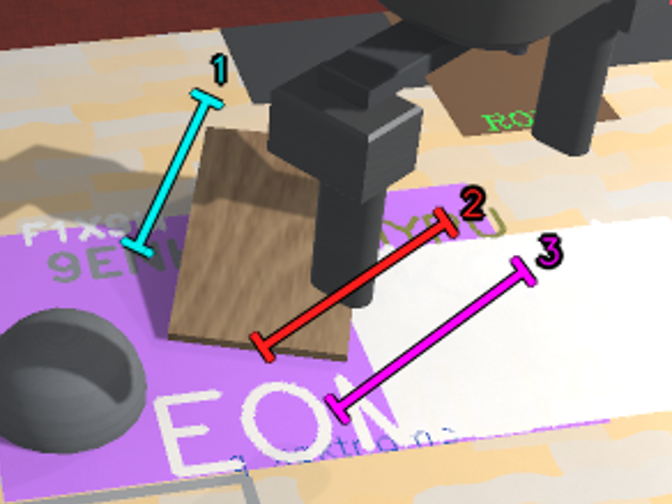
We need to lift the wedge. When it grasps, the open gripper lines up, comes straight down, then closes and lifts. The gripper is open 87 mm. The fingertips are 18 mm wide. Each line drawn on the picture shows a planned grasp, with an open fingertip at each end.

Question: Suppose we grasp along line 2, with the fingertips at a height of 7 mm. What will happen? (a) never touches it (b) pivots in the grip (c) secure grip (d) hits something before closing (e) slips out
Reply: e
